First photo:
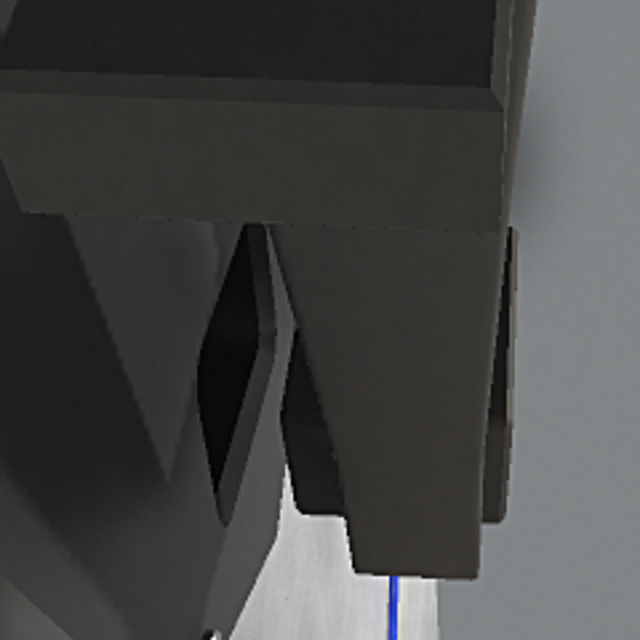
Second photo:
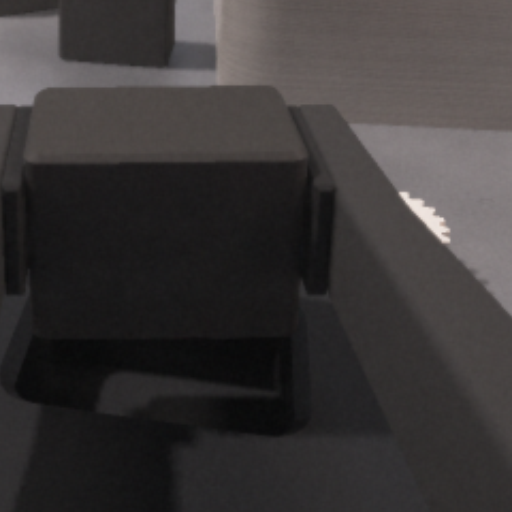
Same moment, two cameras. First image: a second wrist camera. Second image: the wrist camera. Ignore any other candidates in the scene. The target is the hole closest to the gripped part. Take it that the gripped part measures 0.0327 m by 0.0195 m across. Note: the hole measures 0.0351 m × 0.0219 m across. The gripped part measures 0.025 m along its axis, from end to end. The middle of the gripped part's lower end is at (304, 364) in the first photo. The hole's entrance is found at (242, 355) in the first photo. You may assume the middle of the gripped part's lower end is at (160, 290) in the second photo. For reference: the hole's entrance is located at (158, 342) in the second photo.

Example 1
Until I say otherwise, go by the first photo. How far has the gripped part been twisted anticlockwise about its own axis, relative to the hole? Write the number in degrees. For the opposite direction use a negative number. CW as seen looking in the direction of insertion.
+10
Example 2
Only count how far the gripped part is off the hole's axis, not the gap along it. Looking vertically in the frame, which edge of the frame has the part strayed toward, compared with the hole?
The bottom edge
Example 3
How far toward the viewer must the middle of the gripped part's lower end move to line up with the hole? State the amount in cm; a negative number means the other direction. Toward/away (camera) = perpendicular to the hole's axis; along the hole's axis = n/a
+0.06
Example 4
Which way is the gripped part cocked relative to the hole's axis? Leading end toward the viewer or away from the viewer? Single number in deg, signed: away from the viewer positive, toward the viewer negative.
-1
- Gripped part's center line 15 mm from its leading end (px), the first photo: (428, 370)
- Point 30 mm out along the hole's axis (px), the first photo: (490, 367)
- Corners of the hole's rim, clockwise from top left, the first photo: (258, 199), (275, 340), (225, 523), (198, 376)
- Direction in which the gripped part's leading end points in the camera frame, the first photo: [-1.00, -0.05, 0.02]
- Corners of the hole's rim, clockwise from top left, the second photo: (50, 275), (291, 303), (296, 426), (8, 386)
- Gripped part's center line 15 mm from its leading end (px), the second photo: (161, 189)
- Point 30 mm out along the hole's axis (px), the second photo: (163, 140)
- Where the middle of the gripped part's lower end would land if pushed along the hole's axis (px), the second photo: (159, 337)
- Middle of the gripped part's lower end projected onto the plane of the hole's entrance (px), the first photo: (243, 361)
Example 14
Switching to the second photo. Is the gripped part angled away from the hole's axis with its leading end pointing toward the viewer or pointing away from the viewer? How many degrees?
0°
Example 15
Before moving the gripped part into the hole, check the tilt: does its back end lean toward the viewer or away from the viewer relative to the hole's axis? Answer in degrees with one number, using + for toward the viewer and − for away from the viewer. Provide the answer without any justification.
0
